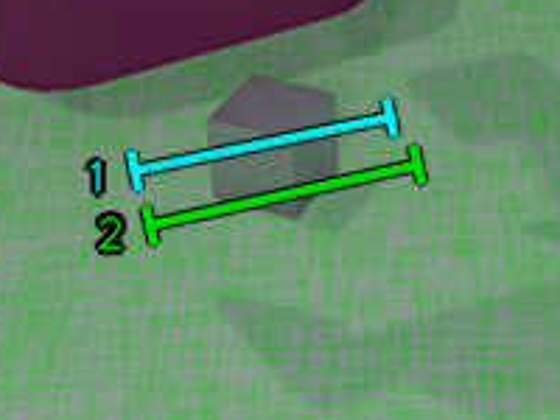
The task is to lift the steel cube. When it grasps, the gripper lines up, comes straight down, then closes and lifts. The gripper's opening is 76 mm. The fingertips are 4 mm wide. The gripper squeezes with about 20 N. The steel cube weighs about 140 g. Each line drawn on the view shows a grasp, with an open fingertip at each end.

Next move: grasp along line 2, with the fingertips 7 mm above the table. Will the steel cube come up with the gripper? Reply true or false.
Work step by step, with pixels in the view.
Open fingertips: [149, 225] and [417, 164]
Way in: clear.
The fingers overlap it by 19 mm from their tips.
They meet a corner or a slope.
That's too steep for friction to hold.
Answer: false
